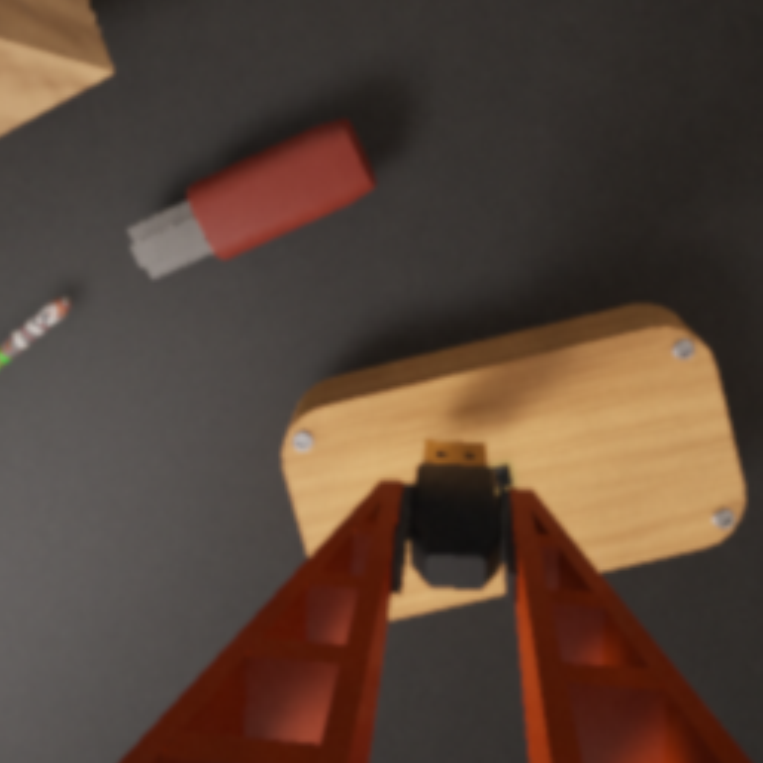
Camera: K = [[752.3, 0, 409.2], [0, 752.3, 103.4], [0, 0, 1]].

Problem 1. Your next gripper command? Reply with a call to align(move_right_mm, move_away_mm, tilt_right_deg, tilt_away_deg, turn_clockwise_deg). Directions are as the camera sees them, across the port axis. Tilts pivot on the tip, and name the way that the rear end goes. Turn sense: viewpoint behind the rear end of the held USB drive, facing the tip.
align(4.7, 9.3, 2, 3, -16)
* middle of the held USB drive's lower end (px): [454, 451]
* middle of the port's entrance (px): [481, 480]
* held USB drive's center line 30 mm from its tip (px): [455, 547]
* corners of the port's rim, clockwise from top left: [449, 476], [508, 462], [514, 485], [455, 498]
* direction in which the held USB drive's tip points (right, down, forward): [0.06, -0.03, 1.00]
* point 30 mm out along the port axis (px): [496, 587]
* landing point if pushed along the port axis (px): [453, 439]
